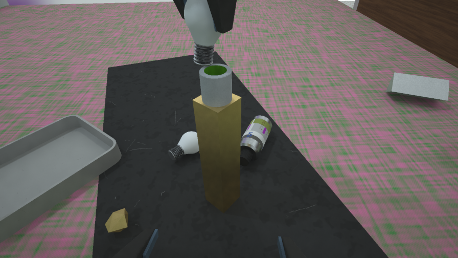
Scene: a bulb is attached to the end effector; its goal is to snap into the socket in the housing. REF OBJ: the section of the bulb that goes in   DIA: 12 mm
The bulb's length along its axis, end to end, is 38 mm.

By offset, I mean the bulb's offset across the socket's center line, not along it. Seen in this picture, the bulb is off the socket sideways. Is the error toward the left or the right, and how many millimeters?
Toward the left, 7 mm

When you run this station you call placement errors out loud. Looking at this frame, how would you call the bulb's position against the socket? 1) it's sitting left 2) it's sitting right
1

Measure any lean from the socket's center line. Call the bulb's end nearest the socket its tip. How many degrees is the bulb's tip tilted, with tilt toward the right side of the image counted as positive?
-9°

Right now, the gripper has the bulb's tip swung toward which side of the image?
Left

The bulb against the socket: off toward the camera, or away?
away
